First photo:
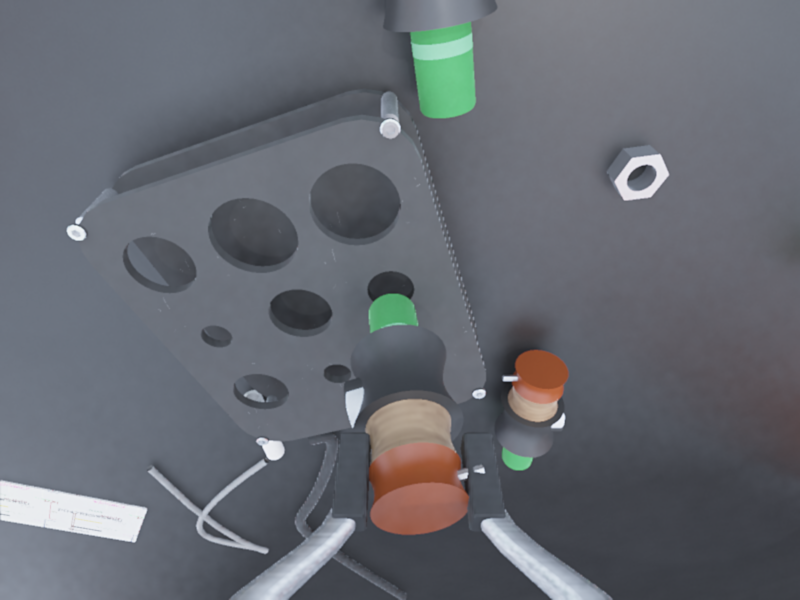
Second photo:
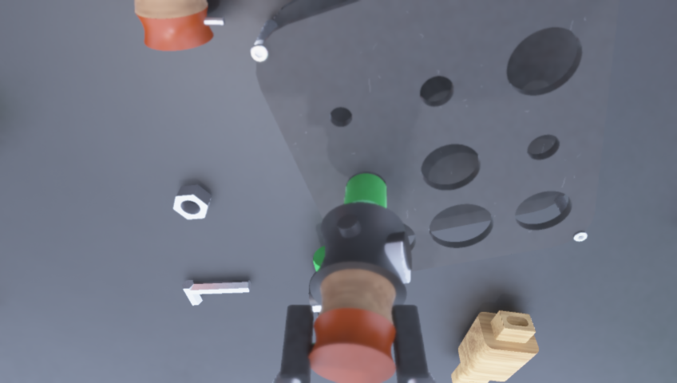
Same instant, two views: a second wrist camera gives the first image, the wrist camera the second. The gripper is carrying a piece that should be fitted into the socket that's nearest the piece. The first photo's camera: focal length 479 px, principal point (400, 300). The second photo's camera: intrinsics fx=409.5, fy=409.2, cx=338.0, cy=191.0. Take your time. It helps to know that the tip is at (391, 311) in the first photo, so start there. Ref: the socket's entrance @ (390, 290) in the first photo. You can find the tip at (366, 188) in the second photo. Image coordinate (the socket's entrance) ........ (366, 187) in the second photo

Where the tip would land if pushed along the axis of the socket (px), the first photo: (391, 299)
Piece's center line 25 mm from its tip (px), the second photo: (362, 234)
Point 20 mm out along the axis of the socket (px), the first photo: (391, 328)
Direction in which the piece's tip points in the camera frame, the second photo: [0.11, -0.66, 0.74]
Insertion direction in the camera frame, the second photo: [0.03, -0.65, 0.76]
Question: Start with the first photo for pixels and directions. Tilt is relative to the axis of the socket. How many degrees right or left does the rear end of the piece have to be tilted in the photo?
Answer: 4.5° left.
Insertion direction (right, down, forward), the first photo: [-0.03, -0.64, 0.77]
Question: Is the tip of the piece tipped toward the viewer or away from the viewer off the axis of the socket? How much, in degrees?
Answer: 1.1 deg away
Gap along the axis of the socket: 6 mm
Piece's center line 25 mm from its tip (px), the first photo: (399, 362)
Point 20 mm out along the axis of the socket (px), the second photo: (367, 220)
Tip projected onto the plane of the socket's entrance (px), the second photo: (366, 178)
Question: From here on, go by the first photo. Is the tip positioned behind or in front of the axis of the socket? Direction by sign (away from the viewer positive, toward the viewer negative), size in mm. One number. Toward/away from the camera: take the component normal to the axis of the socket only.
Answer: 5
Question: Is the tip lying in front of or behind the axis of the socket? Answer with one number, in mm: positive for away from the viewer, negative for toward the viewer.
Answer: 5
